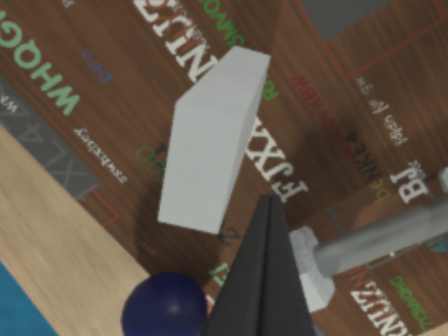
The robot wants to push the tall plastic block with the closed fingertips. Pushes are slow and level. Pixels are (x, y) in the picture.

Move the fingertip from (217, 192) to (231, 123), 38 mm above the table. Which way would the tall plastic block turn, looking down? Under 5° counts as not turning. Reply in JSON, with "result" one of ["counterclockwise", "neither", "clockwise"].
{"result": "neither"}
